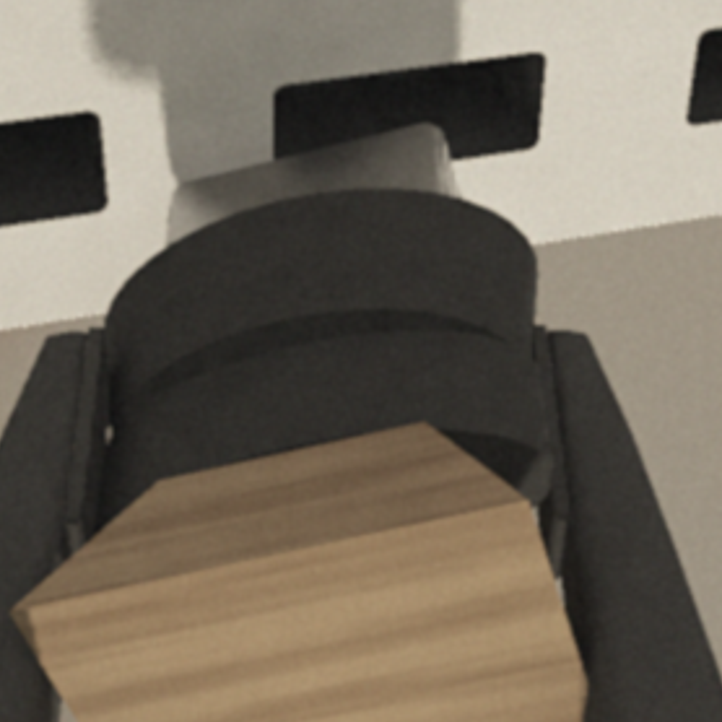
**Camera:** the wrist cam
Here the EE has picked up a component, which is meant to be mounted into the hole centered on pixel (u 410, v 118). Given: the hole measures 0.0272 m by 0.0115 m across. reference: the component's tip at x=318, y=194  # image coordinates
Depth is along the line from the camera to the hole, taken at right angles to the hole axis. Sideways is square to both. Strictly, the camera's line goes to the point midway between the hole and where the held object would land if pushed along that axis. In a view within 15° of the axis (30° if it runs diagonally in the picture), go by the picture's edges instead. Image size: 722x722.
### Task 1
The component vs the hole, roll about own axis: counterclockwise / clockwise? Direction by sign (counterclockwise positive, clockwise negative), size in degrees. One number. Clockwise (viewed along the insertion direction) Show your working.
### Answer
Across its leading end, its midline runs from x=194, y=224 to x=445, y=163
Matched to the hole, that would run from x=186, y=194 to x=449, y=194
So it's rolled about 17° counterclockwise
=> 17

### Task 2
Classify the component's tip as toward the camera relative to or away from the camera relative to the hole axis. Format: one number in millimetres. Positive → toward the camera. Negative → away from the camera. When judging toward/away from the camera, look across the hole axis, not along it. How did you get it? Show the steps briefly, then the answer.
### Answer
Leading end at x=318, y=194, hole at x=410, y=118
Gap along the axis ≈ 3.7 mm
Pushed straight in, it lands at x=309, y=173
Its miss has a component of 3.7 px away from the camera
Scale that way ≈ 8.32 px/mm
Offset = 3.7 / 8.32 = 0.4 mm
=> -0.4

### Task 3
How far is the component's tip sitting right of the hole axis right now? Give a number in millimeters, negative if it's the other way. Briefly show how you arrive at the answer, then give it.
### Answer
Leading end at x=318, y=194, hole at x=410, y=118
Gap along the axis ≈ 3.7 mm
Pushed straight in, it lands at x=309, y=173
Its miss has a component of 115.0 px left
Scale that way ≈ 10.39 px/mm
Offset = 115.0 / 10.39 = 11.1 mm
=> -11.1

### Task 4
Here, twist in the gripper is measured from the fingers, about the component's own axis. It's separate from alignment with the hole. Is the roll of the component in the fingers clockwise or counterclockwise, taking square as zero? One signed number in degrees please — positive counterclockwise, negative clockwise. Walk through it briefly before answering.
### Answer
Across its leading end, its midline runs from x=194, y=224 to x=445, y=163
Square in the fingers, that would run from x=186, y=194 to x=449, y=194
So it's rolled about 17° counterclockwise
=> 17

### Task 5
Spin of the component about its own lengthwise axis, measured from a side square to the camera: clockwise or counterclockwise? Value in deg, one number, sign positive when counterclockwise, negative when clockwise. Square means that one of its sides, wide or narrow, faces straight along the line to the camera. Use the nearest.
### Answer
17

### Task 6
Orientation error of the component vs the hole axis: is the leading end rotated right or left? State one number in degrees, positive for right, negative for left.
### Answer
13

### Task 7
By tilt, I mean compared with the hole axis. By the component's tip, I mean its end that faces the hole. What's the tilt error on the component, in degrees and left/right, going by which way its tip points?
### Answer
13° right
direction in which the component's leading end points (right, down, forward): [-0.03, -0.60, 0.80]
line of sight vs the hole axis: 37 degrees
